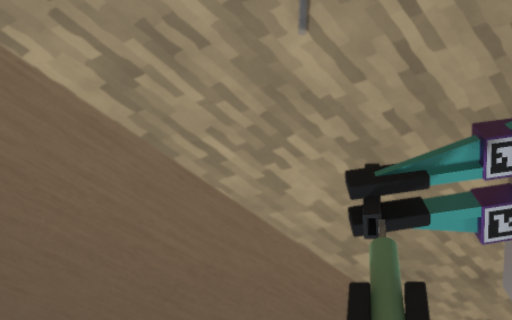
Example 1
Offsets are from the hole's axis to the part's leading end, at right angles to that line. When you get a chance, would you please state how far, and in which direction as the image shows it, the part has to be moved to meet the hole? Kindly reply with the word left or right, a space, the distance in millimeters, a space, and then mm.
left 3.3 mm

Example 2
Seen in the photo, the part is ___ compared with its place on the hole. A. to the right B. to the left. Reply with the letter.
A

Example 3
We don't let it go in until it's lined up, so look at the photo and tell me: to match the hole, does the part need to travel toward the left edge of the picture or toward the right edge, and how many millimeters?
Toward the left edge, 3.3 mm

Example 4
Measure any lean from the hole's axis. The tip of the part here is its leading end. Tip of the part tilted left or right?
Left

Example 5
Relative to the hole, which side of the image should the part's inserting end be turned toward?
Right

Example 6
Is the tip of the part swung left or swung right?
It's swung left.
